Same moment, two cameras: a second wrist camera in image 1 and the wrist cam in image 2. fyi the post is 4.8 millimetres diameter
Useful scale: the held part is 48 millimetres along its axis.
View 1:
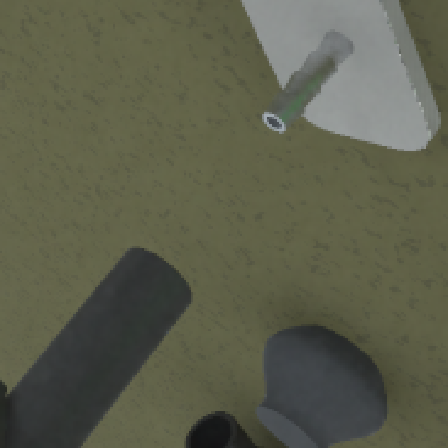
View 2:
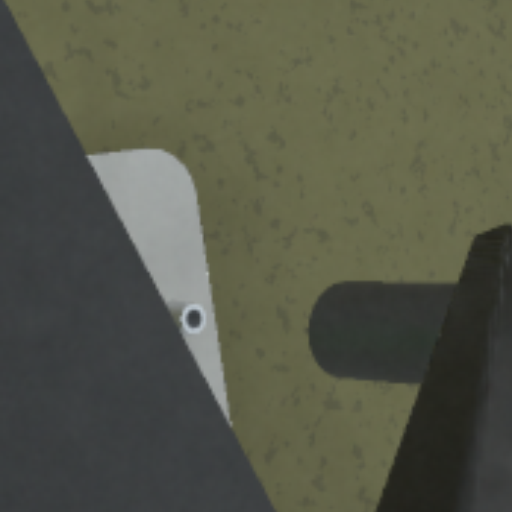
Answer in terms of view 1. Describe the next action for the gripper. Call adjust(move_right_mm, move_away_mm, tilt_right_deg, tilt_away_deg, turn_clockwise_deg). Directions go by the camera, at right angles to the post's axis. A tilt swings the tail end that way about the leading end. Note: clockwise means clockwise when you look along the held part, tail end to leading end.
adjust(-1.0, 2.3, -1, 3, 0)
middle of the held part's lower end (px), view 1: [160, 274]
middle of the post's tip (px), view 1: [274, 122]
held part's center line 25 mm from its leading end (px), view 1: [38, 427]
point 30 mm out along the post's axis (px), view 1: [146, 278]
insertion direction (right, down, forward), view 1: [0.64, -0.65, 0.40]
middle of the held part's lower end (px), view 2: [343, 329]
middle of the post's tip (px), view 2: [193, 318]
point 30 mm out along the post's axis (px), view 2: [362, 316]
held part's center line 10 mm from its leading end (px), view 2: [408, 332]
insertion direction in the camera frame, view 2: [-0.76, 0.08, 0.65]
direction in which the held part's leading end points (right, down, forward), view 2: [-0.74, 0.05, 0.67]
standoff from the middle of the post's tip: 29.2 mm
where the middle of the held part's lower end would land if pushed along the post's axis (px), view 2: [180, 330]
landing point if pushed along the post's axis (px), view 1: [284, 121]
